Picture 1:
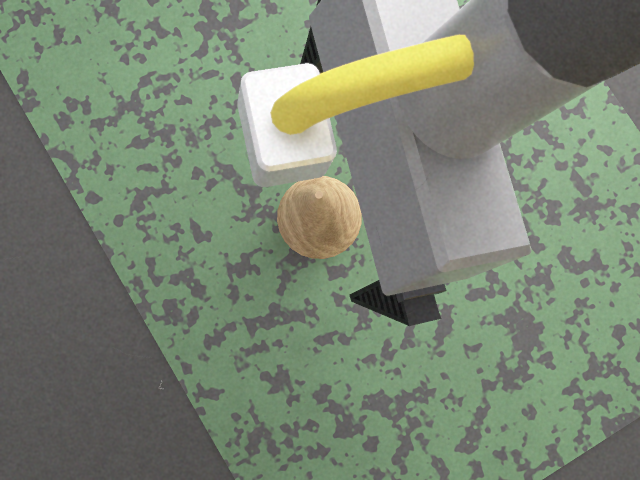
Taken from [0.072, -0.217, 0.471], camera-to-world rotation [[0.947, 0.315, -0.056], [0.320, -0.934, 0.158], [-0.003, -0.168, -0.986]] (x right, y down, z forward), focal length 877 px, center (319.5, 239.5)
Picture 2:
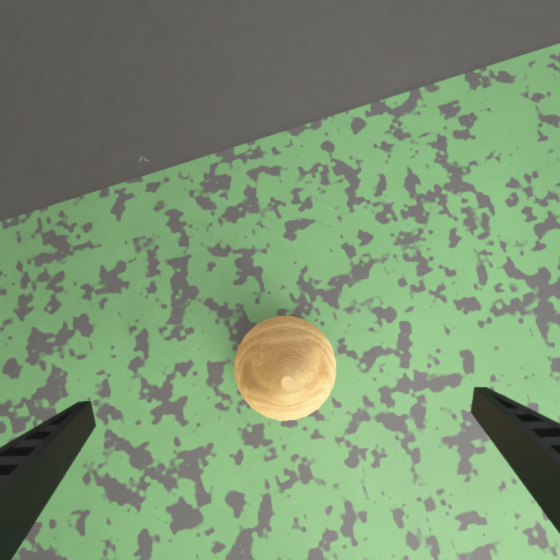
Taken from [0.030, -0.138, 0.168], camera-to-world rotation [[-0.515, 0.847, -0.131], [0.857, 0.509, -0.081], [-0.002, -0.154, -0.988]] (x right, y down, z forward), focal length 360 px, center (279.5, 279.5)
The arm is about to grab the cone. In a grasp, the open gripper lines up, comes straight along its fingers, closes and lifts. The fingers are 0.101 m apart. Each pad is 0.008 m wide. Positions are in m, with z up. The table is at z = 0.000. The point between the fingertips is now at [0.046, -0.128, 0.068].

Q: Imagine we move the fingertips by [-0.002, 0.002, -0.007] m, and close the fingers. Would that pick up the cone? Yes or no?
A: No

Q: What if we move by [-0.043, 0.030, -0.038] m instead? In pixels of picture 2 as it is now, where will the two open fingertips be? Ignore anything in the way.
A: [276, 334] and [541, 325]
